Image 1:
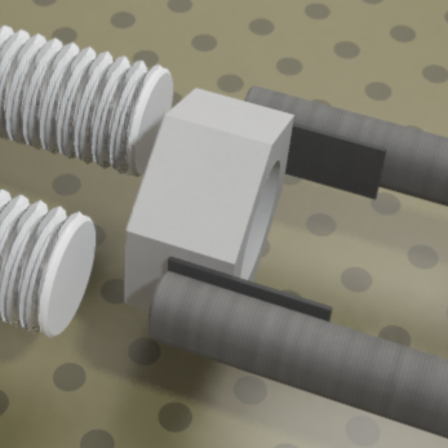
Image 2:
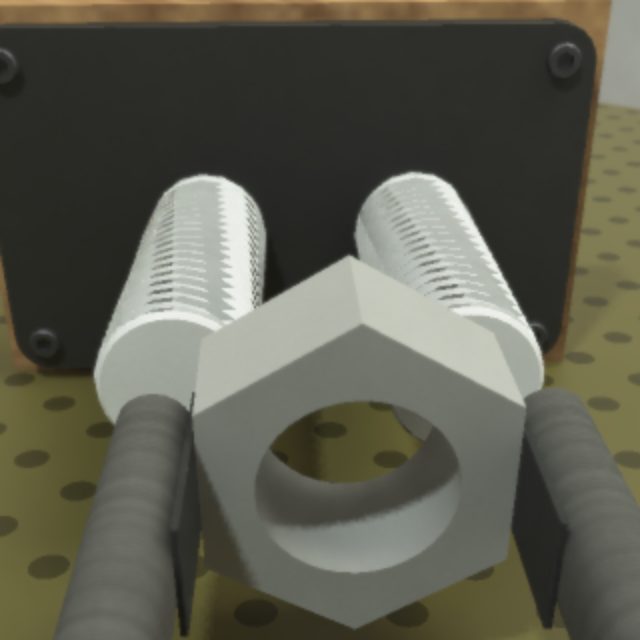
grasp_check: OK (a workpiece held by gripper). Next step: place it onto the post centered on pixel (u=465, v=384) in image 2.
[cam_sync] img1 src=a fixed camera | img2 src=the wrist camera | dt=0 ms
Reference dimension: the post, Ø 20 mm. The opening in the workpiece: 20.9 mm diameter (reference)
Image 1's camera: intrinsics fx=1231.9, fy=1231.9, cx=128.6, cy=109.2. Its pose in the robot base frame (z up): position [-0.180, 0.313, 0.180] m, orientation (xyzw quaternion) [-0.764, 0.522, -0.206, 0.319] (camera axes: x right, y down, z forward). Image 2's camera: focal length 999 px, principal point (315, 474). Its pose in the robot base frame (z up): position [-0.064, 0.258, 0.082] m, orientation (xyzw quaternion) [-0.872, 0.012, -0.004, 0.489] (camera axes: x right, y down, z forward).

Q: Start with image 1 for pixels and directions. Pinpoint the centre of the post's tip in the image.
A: (154, 123)
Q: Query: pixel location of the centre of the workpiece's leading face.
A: (159, 193)
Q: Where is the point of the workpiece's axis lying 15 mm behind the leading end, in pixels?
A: (248, 219)
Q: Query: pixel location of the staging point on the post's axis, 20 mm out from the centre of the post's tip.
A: (266, 154)
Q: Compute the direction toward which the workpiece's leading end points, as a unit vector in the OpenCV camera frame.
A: [-0.93, -0.26, 0.24]
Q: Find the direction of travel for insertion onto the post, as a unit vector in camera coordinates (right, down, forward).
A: [-0.93, -0.25, 0.27]
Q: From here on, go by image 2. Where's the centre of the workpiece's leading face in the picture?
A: (346, 408)
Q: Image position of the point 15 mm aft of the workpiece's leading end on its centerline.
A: (356, 480)
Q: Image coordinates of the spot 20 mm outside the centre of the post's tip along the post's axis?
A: (495, 470)
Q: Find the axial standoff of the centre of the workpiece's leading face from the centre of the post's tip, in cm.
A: 0.66 cm
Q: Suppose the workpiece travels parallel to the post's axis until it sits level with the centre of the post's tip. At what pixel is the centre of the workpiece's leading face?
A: (343, 382)
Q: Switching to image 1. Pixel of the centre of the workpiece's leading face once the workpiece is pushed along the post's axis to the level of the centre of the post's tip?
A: (122, 182)
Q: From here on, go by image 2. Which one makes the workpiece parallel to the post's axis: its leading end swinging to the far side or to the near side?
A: Far side
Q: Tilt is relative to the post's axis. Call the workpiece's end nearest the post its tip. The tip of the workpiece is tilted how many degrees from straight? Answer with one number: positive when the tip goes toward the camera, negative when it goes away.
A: +2°
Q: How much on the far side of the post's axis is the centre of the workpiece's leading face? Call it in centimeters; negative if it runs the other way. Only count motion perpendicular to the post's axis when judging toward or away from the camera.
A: -0.41
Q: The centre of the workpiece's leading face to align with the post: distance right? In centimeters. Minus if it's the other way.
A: 1.42
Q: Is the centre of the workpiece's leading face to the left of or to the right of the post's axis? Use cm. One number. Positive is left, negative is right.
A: 1.42
